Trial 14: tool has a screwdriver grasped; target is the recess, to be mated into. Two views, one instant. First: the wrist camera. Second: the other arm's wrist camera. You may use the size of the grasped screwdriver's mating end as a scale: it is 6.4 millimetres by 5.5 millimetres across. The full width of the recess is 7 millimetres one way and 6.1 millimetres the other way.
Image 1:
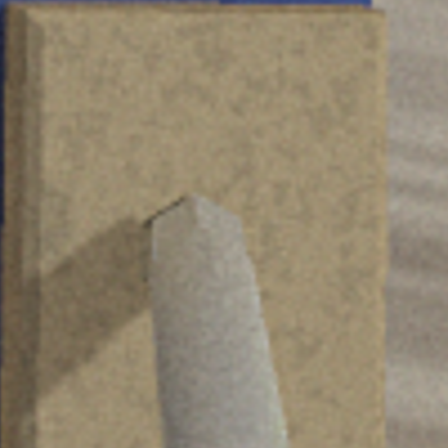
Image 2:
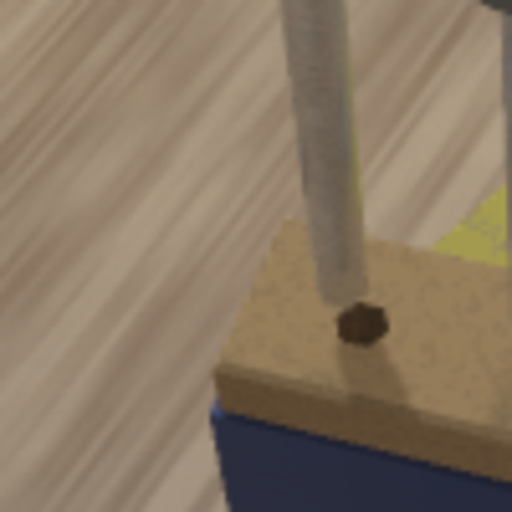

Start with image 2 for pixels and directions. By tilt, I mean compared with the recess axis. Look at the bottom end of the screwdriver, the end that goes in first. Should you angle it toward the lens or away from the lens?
toward
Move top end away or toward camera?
away
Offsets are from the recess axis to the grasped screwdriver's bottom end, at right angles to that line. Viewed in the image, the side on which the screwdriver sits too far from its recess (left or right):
Left
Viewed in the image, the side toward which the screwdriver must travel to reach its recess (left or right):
Right
